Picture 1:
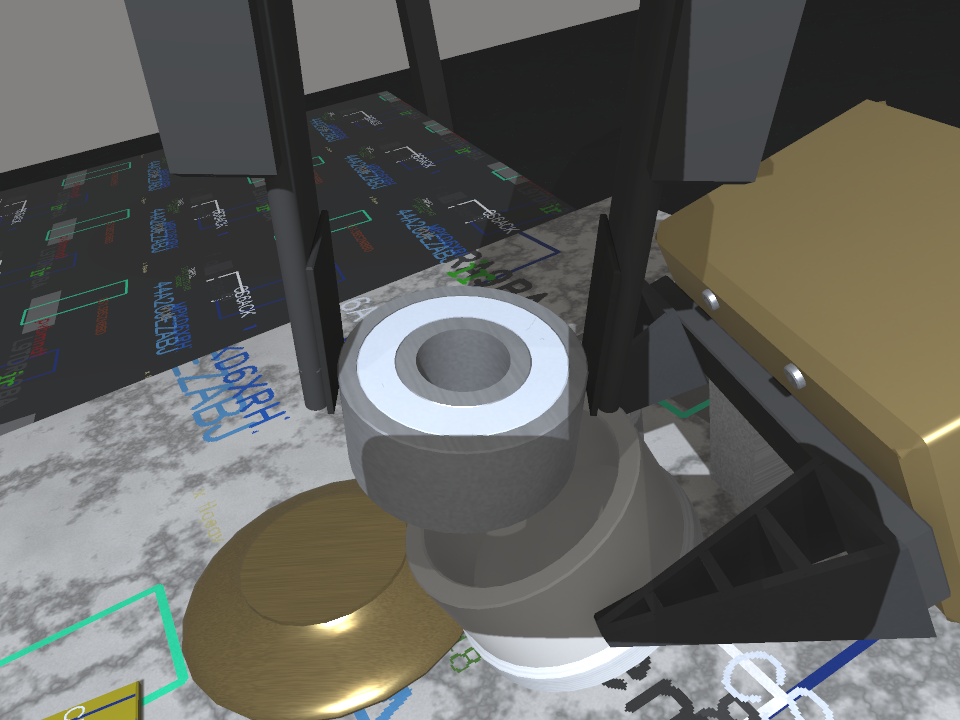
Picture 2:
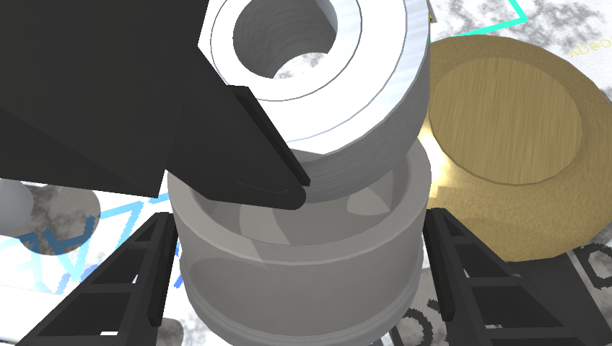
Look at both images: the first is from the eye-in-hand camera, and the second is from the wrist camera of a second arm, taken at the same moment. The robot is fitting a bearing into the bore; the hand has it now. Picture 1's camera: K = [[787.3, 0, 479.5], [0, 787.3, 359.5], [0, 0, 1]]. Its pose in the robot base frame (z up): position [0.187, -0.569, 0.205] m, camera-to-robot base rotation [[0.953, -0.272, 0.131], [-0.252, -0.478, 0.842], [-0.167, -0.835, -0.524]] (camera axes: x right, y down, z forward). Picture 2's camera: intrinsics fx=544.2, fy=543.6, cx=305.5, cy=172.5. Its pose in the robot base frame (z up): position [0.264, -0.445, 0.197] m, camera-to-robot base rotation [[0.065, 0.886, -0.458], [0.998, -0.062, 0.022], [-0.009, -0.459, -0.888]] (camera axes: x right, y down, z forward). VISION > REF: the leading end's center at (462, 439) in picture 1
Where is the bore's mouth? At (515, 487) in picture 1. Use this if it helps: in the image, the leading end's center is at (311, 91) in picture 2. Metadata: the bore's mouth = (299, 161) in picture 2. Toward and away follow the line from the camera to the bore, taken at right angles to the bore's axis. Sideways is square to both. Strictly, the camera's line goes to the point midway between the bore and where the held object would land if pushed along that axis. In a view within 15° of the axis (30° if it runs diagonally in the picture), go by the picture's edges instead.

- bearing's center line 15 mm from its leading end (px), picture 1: (463, 386)
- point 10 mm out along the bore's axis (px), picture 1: (491, 457)
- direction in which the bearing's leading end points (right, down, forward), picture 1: [-0.02, 0.75, 0.66]
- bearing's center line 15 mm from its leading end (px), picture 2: (294, 52)
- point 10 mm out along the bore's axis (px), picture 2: (298, 123)
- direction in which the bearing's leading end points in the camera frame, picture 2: [0.21, 0.31, 0.93]
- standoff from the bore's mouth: 15.8 mm
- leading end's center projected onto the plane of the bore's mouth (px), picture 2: (311, 153)
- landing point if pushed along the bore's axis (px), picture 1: (501, 486)

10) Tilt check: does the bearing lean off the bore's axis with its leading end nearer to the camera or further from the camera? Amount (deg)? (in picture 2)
30° further

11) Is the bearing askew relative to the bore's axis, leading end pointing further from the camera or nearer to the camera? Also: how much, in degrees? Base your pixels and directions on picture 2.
30° further

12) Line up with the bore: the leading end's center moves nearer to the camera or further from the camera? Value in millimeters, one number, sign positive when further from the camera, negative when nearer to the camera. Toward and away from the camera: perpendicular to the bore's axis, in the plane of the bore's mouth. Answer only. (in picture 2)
-2.8

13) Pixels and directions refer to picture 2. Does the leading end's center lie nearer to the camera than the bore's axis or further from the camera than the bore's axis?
further

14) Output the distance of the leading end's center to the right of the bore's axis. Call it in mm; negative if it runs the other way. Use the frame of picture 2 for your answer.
2.6
